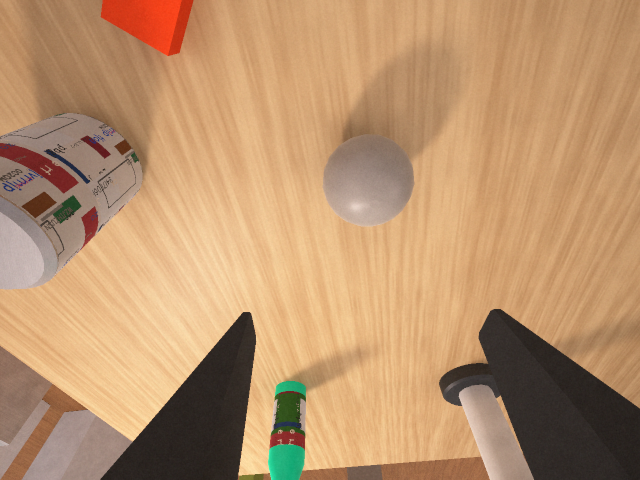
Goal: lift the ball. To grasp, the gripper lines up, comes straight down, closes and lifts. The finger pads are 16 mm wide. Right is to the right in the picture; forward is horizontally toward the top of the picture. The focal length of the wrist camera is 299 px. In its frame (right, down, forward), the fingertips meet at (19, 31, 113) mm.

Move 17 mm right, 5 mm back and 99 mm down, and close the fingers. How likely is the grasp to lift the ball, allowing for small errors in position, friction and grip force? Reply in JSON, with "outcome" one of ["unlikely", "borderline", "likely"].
{"outcome": "unlikely"}

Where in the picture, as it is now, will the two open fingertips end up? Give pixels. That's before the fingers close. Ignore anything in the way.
(306, 203) and (439, 202)

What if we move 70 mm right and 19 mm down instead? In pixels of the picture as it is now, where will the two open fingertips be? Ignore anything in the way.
(423, 285) and (623, 283)

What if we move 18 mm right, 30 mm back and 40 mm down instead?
(306, 298) and (465, 296)

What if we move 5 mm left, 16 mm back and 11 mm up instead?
(241, 377) and (471, 373)

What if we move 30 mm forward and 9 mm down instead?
(246, 247) and (500, 245)

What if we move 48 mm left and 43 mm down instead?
(169, 253) and (347, 251)

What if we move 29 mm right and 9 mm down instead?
(329, 305) and (544, 302)

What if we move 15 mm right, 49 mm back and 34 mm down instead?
(302, 328) and (455, 326)

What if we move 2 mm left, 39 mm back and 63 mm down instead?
(276, 281) and (415, 279)
